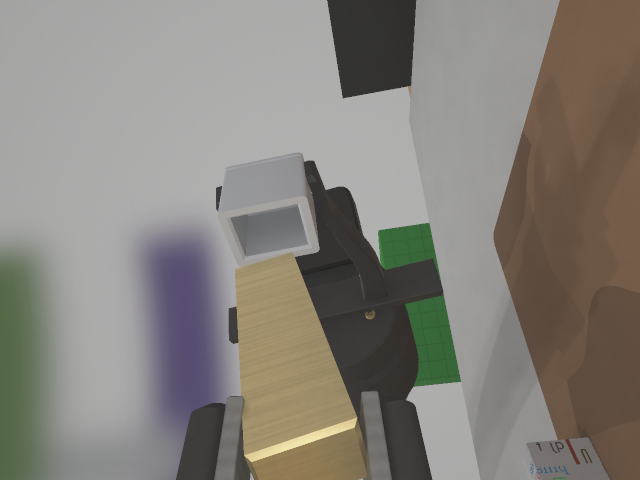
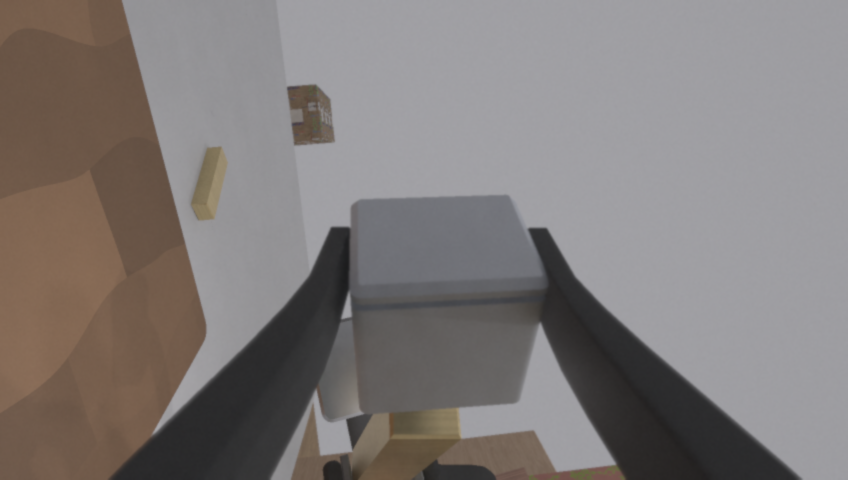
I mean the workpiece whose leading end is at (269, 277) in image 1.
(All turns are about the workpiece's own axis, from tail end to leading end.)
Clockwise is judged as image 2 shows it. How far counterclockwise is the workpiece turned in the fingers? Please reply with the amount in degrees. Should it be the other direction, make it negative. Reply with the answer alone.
-12

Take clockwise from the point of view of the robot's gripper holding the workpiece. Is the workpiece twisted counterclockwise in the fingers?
yes

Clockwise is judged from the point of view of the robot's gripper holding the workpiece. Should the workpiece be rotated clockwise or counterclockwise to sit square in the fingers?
clockwise

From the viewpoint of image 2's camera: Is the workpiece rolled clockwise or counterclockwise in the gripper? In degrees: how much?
clockwise, 12°
